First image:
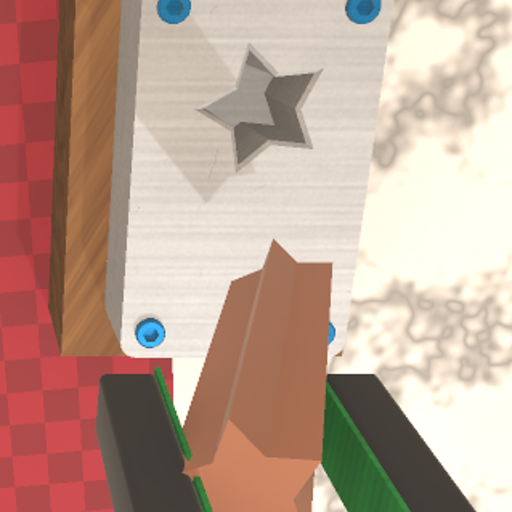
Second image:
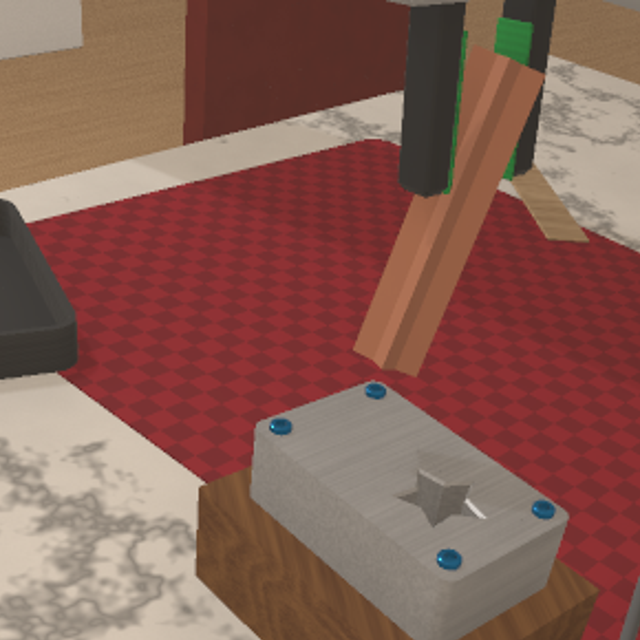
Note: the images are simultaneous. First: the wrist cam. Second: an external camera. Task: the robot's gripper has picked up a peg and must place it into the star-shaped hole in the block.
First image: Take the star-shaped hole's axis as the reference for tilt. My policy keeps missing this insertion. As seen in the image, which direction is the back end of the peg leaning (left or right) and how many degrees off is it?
Left, 20 degrees
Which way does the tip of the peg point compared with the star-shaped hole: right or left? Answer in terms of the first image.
Right
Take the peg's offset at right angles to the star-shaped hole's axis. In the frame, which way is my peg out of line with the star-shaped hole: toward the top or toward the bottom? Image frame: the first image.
bottom
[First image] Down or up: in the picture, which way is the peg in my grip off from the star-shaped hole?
down
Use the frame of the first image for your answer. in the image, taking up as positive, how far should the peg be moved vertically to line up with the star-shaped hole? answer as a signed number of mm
+26 mm
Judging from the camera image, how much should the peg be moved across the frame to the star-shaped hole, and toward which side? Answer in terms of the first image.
1 mm toward the right
